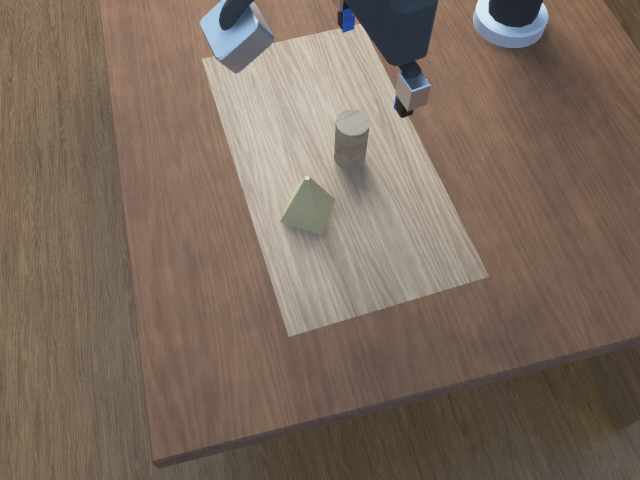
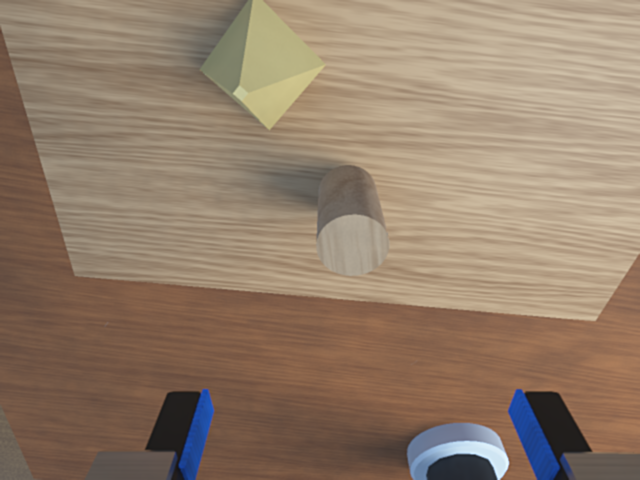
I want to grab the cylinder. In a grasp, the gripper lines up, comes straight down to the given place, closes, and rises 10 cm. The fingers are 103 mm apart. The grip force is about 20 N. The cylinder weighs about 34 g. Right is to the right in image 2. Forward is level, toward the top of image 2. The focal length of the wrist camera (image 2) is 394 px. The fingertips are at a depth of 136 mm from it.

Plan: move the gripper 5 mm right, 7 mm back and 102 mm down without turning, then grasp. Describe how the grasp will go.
It slips out as the fingers close.
